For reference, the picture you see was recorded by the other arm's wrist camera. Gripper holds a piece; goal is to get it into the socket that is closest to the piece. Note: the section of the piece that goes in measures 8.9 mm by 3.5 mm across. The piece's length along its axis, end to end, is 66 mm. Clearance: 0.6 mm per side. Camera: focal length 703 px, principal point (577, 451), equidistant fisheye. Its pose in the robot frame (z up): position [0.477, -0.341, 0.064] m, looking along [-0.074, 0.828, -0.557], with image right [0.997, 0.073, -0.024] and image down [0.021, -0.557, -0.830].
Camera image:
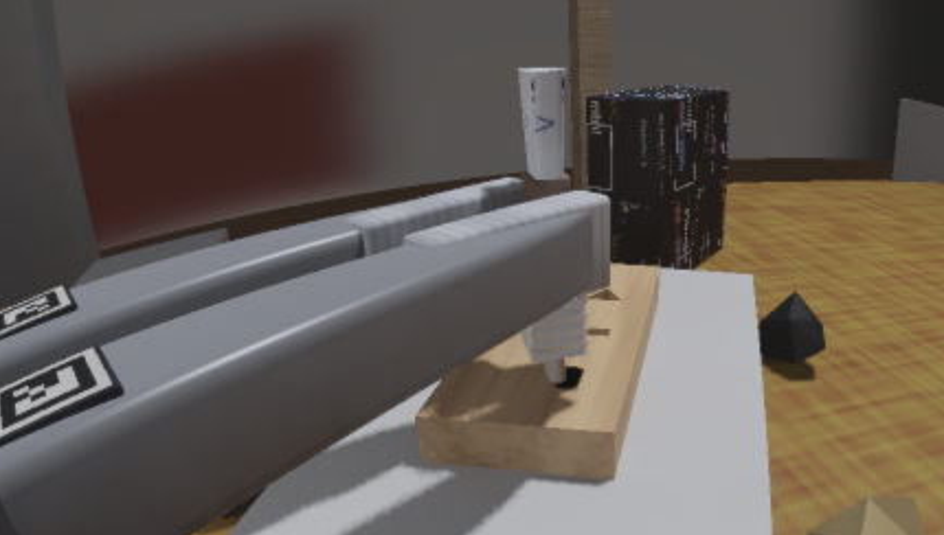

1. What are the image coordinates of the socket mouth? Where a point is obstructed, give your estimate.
(569, 377)

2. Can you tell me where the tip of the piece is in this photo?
(554, 374)

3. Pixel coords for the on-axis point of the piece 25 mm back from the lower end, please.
(549, 267)

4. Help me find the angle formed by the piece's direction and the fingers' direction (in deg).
90

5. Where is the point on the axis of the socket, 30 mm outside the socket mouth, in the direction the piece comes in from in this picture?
(564, 246)

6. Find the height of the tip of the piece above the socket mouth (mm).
0.2

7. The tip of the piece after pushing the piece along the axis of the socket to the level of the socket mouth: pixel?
(554, 374)

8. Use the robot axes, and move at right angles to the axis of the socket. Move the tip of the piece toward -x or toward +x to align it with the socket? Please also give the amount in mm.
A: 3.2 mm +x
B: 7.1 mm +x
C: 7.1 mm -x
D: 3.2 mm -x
A

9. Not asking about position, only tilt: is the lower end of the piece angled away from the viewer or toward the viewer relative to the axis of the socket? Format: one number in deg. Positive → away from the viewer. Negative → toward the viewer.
0

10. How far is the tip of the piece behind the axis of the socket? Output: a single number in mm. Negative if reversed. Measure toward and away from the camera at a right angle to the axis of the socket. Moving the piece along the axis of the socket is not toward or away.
+1.4

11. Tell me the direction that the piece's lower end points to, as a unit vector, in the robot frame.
[0.01, 0.00, -1.00]

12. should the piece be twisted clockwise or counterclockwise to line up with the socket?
clockwise

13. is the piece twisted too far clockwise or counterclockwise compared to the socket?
counterclockwise

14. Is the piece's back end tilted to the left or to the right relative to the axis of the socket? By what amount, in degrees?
0°

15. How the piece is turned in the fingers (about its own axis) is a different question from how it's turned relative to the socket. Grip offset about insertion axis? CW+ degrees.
+31°

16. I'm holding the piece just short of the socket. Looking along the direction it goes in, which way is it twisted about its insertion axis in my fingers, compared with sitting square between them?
Clockwise

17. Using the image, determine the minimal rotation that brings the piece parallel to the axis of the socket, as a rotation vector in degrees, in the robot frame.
[0, 0, 0]
